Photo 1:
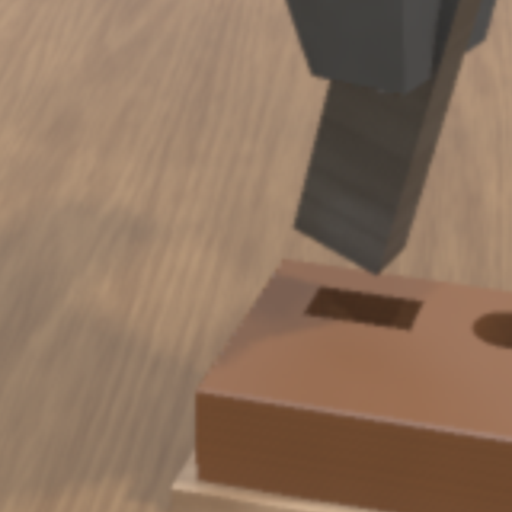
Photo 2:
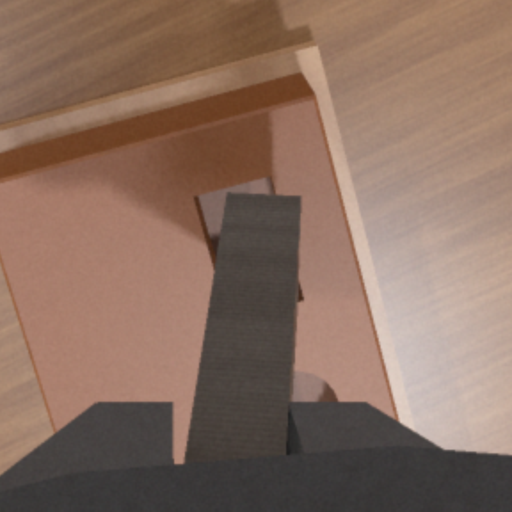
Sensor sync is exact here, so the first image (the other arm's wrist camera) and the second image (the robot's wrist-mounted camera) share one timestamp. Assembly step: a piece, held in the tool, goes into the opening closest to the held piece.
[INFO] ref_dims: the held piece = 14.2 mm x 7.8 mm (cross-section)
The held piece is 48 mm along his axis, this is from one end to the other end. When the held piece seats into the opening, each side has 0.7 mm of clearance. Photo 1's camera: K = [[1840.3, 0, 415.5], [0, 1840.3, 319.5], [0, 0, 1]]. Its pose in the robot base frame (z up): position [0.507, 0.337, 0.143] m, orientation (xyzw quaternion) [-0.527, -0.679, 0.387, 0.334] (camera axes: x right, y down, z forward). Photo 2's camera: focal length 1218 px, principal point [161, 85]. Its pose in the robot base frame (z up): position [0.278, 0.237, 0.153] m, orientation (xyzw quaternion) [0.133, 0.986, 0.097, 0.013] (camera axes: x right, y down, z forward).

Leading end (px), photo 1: [348, 241]
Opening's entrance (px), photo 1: [364, 307]
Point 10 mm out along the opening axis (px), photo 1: [366, 245]
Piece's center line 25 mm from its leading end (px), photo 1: [387, 102]
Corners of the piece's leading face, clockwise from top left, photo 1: [296, 230], [321, 207], [400, 251], [375, 276]
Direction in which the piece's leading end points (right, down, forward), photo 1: [-0.23, 0.71, 0.67]
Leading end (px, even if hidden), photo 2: [263, 247]
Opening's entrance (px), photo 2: [249, 249]
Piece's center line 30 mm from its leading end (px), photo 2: [242, 448]
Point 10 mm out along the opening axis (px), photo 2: [255, 279]
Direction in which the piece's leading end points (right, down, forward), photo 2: [0.13, -0.46, 0.88]
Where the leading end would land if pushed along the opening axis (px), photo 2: [256, 221]
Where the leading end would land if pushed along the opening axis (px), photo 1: [346, 299]

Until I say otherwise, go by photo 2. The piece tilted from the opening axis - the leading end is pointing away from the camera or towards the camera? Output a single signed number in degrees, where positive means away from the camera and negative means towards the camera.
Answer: -14

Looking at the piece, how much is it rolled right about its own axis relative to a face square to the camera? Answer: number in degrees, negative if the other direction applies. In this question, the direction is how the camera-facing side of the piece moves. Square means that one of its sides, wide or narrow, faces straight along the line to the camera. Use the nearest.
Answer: -4

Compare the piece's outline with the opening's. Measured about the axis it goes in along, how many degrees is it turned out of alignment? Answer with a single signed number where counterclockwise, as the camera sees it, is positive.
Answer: -15 degrees

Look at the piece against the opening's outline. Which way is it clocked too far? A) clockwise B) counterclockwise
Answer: A

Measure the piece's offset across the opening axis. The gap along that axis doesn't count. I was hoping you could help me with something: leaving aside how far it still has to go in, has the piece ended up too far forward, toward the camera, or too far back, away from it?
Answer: forward

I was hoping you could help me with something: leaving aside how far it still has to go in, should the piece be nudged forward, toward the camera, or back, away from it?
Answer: back

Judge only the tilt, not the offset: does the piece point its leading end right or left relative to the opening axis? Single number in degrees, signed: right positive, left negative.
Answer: +11

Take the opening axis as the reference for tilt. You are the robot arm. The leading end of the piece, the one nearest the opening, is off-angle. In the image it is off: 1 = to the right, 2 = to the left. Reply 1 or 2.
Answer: 1

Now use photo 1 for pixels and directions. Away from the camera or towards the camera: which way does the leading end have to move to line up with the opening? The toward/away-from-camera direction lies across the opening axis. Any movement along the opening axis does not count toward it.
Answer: Towards

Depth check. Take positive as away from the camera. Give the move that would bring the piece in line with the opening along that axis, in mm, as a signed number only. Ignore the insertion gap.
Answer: -2.3

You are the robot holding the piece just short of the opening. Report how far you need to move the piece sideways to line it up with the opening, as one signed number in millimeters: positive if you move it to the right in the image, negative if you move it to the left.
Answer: +2.6 mm

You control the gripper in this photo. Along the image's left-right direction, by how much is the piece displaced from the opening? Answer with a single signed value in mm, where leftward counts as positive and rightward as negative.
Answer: +2.6 mm
